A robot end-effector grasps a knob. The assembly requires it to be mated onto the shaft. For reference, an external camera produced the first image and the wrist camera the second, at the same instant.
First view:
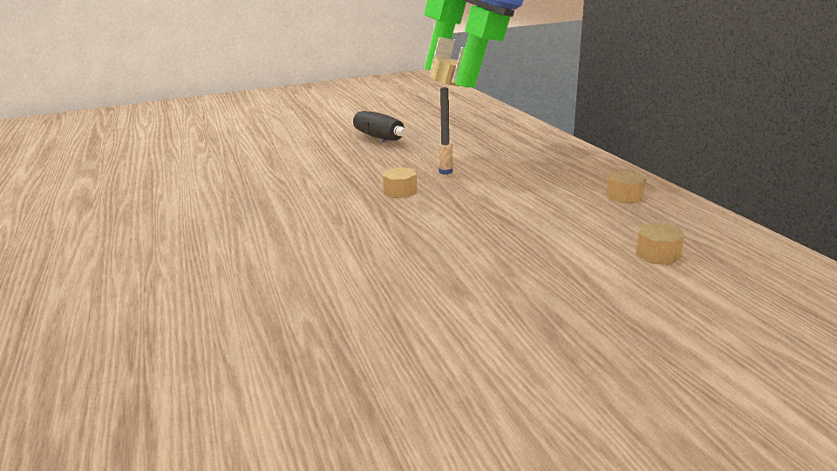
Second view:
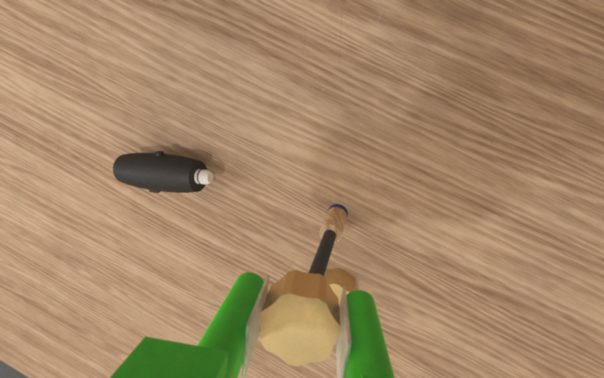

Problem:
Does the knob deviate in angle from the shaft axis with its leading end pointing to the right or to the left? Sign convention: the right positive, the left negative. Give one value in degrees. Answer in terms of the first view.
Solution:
-16.1

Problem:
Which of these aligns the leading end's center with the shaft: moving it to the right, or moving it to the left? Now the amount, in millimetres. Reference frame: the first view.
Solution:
2 mm left
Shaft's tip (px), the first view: (444, 88)
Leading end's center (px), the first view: (446, 80)
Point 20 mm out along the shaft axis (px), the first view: (443, 67)
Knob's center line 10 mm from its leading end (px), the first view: (448, 71)
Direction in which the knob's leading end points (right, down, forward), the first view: [-0.24, 0.87, 0.42]
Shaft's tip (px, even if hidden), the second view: (307, 298)
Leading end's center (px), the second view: (302, 302)
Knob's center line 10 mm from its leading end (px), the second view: (300, 316)
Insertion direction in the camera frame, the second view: [0.27, -0.40, 0.88]
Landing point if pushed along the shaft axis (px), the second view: (306, 292)
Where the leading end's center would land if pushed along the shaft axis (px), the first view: (446, 87)
